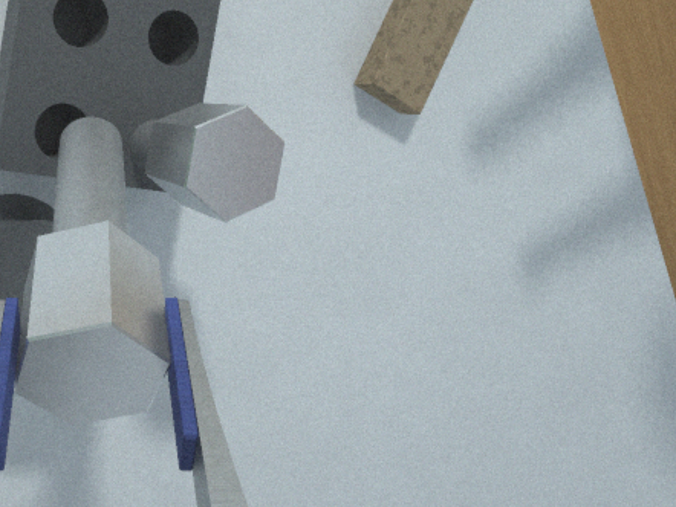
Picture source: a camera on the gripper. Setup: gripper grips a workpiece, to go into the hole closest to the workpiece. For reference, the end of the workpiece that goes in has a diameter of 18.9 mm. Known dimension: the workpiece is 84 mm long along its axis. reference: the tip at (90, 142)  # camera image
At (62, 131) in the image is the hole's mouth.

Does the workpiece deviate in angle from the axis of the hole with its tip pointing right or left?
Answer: Right
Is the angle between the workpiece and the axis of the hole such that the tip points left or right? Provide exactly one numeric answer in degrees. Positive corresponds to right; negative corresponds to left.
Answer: +14.6
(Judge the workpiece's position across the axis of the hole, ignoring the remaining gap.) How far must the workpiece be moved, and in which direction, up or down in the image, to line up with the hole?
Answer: 2 mm up
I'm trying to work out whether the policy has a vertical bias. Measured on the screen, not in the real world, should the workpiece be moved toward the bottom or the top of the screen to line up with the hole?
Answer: Top
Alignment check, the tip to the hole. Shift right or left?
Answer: Left
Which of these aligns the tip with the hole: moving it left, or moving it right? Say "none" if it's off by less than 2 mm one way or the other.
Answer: Left
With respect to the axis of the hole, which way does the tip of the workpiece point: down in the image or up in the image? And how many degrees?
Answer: 27.8° up
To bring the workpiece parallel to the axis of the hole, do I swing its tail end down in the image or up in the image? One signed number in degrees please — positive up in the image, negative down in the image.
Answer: +27.8
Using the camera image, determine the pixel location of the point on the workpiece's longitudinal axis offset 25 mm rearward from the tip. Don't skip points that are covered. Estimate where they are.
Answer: (90, 191)
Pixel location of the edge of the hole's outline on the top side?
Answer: (62, 103)
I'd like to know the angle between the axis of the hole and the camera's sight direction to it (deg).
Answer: 14.4
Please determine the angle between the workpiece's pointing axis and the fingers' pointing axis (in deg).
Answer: 0.0
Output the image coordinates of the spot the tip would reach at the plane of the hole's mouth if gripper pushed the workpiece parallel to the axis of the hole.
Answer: (71, 136)
